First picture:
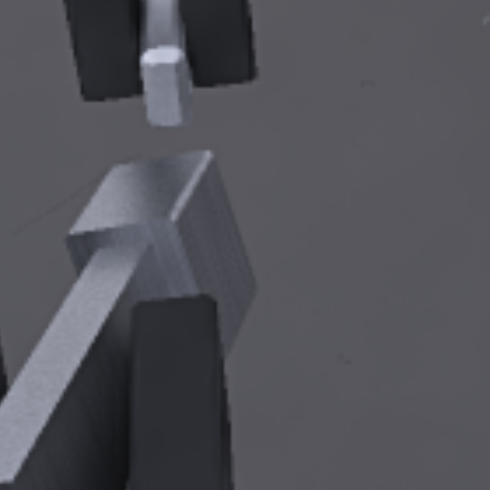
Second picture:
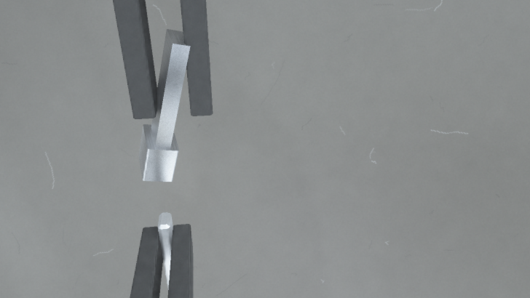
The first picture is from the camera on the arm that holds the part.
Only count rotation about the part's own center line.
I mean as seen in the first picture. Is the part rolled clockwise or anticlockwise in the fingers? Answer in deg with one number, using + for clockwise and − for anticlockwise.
-11.8
